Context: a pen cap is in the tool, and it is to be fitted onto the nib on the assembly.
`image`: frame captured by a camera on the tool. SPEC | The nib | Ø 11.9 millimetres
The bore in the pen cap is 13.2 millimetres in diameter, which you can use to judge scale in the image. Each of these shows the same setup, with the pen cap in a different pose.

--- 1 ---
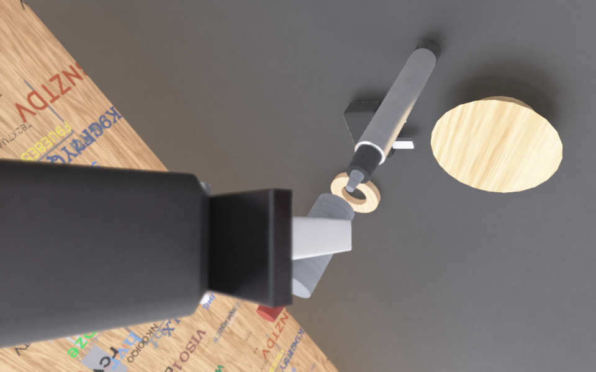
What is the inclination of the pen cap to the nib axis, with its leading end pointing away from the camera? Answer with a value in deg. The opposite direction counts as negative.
-3
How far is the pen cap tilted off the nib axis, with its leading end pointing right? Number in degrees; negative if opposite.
0
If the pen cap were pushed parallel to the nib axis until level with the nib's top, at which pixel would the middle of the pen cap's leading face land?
[350, 181]

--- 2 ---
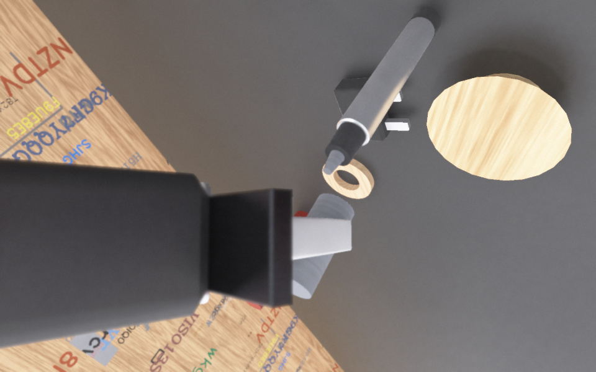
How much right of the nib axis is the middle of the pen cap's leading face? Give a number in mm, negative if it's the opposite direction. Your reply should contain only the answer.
9.9
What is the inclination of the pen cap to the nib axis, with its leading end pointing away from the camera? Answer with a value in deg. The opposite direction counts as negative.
-2
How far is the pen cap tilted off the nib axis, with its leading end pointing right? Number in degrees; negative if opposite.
-2
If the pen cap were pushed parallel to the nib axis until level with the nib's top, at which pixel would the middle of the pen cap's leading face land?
[340, 199]

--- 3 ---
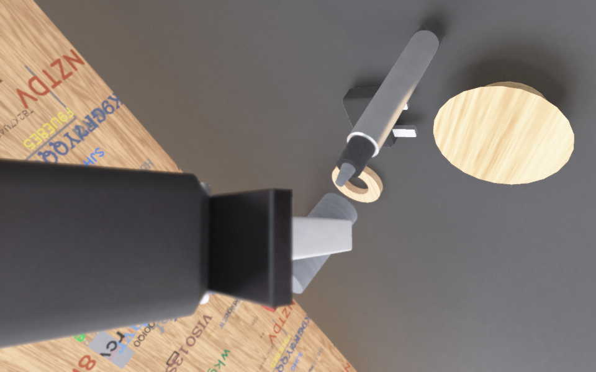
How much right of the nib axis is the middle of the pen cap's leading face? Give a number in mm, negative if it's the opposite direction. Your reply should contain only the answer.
5.2
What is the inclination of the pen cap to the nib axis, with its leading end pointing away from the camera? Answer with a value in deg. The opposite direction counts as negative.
1
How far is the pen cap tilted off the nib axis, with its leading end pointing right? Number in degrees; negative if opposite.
7
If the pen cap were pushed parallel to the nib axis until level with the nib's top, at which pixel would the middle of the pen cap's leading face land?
[347, 194]

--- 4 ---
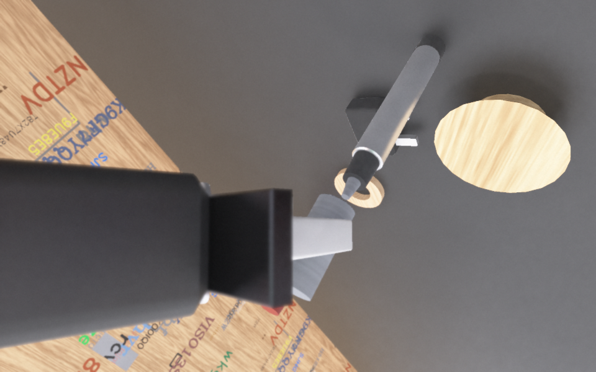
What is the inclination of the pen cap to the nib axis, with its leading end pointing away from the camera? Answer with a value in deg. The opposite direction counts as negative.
-9
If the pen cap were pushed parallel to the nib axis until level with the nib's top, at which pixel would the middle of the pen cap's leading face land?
[346, 188]

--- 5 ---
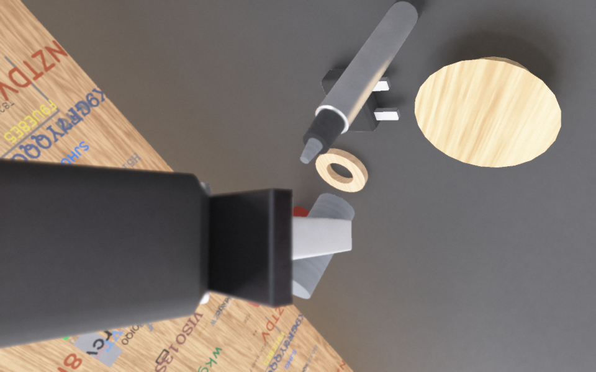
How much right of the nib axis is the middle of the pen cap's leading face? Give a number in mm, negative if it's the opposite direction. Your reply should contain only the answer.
19.3
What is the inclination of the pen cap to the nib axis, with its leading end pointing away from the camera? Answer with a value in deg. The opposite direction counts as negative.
-2
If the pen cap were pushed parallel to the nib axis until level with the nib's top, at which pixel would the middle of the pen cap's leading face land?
[337, 204]

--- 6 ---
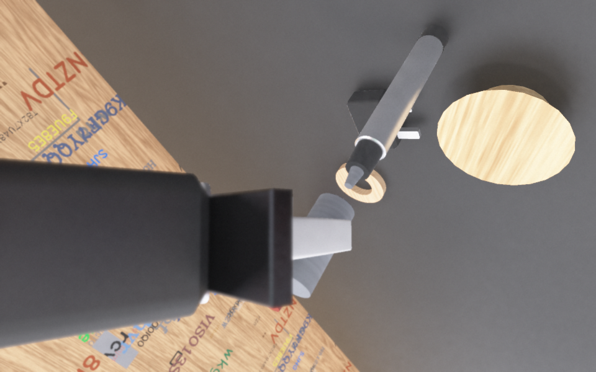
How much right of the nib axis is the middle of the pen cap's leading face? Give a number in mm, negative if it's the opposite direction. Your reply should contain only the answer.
0.0
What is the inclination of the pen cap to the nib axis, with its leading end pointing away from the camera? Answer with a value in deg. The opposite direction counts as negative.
0
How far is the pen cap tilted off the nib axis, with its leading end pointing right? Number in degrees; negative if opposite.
0
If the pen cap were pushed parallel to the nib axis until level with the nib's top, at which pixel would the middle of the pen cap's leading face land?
[348, 186]

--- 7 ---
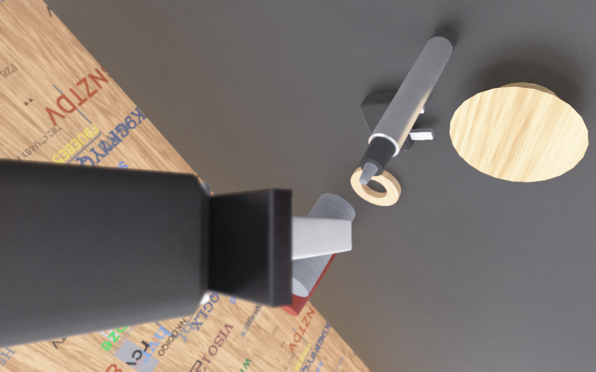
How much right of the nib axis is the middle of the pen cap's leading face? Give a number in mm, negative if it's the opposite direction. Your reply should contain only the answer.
-3.8
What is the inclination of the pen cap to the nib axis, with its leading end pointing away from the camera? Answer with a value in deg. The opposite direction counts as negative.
0
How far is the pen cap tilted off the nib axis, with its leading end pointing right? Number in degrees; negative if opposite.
2
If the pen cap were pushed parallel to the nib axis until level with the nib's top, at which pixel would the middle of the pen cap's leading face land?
[356, 174]

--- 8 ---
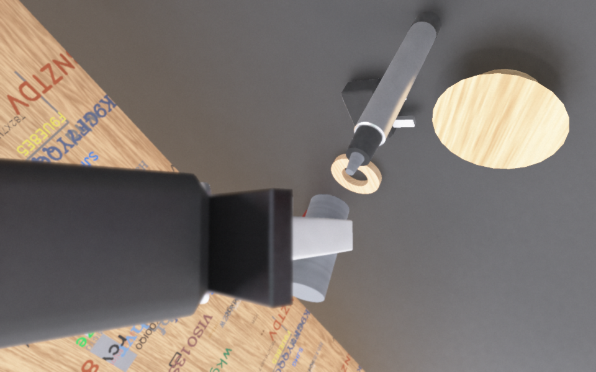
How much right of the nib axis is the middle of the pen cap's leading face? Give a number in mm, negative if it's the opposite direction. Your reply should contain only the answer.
-0.8
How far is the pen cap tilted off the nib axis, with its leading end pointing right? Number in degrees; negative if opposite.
-9
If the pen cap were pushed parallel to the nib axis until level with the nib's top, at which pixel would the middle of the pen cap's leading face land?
[345, 175]
